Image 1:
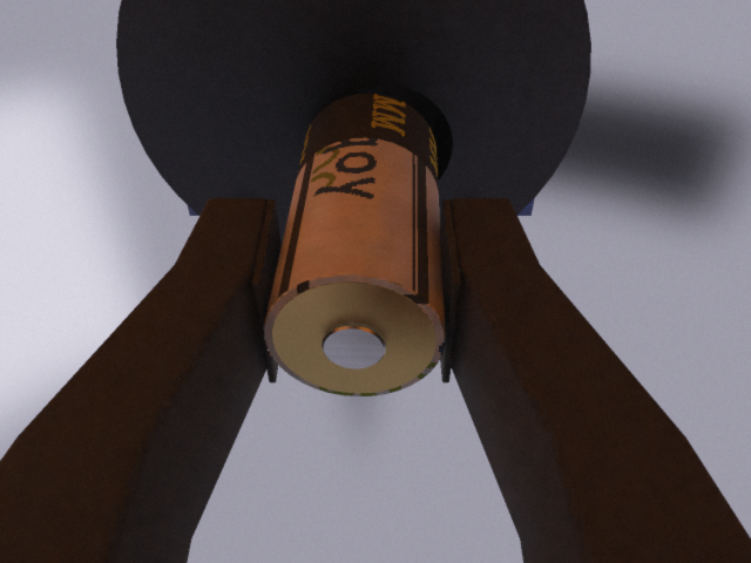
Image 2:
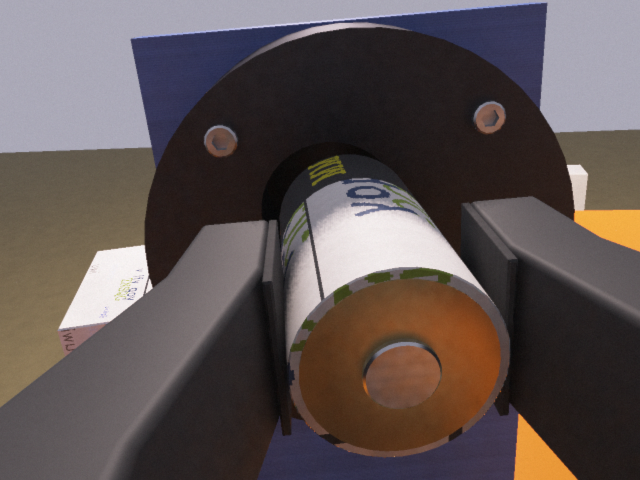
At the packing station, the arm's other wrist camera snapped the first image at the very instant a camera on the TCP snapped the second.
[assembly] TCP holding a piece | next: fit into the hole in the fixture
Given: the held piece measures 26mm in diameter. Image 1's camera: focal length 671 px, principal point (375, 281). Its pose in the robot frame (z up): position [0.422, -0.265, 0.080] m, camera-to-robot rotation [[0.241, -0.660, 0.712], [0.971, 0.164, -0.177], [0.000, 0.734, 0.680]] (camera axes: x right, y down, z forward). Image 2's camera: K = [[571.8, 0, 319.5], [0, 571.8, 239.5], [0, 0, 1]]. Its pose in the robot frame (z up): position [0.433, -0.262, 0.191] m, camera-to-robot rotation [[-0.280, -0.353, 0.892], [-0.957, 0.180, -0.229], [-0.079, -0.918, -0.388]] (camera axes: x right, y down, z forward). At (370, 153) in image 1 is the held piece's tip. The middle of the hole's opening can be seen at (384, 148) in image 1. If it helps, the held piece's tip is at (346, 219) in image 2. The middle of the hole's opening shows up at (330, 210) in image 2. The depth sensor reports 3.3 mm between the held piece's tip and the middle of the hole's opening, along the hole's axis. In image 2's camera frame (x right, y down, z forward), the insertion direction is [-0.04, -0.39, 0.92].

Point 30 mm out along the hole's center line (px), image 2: (342, 277)
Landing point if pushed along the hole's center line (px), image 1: (370, 144)
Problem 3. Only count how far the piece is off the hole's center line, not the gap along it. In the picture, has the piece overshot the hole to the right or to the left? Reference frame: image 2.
It has overshot to the right.
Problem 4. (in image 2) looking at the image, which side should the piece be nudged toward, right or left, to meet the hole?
left
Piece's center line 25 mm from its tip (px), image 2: (366, 275)
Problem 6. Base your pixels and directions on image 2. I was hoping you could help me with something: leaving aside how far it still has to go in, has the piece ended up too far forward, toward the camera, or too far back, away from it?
back
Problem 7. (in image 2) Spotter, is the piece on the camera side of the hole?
No
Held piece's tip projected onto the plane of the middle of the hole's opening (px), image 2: (344, 213)
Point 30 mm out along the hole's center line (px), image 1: (386, 243)
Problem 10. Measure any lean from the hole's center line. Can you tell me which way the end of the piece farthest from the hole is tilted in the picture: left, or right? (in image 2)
Right
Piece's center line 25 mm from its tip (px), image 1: (363, 232)
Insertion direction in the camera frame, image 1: [0.00, -0.68, 0.73]
